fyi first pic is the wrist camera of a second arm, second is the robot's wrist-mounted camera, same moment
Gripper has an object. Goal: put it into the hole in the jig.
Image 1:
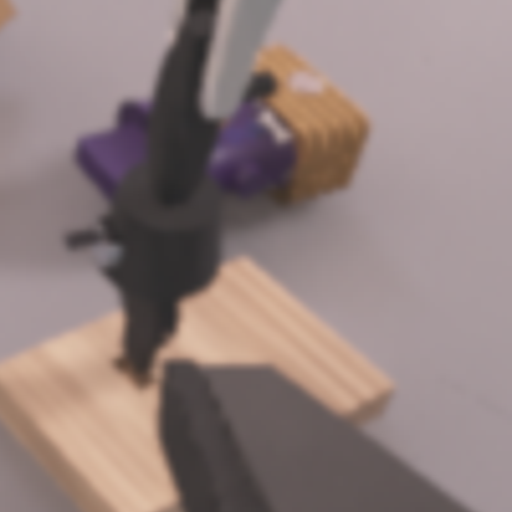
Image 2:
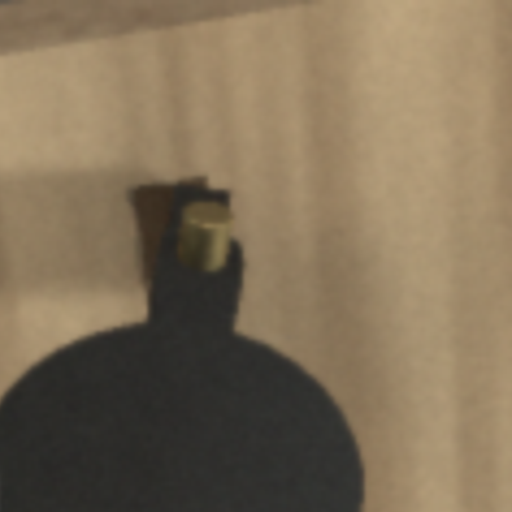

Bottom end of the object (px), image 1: x=136, y=358
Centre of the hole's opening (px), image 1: x=134, y=371
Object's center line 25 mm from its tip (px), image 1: x=155, y=267
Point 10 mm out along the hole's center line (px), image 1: x=144, y=333
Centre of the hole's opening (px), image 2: x=175, y=252
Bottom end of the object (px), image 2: x=192, y=242
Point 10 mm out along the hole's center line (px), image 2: x=180, y=326
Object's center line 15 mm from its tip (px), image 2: x=179, y=370
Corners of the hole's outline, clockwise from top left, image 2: x=131, y=190, x=204, y=179, x=218, y=311, x=148, y=321
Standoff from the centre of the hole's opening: 1.6 mm
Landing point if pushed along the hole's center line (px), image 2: x=191, y=231
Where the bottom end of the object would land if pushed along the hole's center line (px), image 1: x=135, y=364
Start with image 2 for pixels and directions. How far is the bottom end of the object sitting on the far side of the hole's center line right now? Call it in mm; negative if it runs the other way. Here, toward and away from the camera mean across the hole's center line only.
-1.3
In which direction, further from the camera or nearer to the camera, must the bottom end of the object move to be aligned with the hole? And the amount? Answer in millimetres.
1.3 mm further
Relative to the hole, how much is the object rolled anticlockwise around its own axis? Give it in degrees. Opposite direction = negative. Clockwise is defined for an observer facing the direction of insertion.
-15.6
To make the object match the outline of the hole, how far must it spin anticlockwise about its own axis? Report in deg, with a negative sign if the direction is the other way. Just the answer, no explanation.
15.6
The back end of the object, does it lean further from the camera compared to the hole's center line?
Yes
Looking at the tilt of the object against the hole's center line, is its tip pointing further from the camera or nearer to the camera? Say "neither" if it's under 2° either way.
Nearer
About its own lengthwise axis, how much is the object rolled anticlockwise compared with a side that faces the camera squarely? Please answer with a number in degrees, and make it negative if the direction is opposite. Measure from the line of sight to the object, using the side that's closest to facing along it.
-4.1
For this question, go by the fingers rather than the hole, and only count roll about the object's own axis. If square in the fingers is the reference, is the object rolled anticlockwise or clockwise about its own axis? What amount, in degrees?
10.0° anticlockwise
